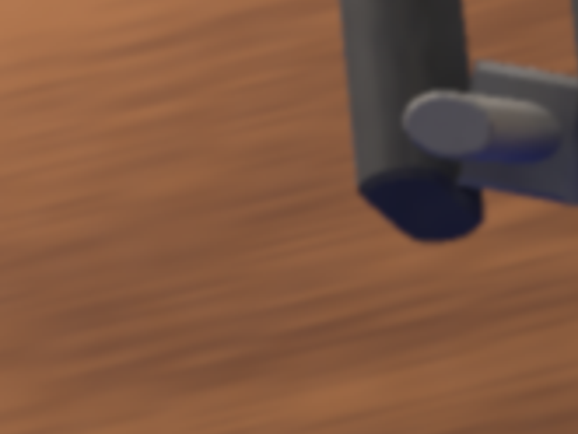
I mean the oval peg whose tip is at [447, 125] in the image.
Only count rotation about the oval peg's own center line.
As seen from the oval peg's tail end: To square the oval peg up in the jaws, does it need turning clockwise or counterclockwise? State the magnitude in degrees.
24° clockwise
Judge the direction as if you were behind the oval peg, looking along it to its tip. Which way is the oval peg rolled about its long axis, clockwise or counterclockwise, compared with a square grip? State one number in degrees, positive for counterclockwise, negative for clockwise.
24
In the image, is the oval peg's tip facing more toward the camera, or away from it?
toward
